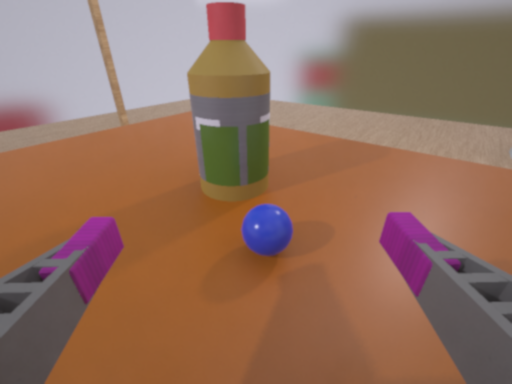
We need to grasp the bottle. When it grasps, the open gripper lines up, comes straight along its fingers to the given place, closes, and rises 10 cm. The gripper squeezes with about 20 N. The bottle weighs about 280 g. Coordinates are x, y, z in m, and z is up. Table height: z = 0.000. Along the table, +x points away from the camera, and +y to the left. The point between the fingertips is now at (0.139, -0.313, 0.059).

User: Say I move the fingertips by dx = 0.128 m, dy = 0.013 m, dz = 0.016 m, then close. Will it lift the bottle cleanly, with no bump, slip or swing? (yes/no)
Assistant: no

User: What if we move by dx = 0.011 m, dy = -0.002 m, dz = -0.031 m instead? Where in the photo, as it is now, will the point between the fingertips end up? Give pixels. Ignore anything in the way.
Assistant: (257, 269)

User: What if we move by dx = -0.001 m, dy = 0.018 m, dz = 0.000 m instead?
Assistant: (200, 231)
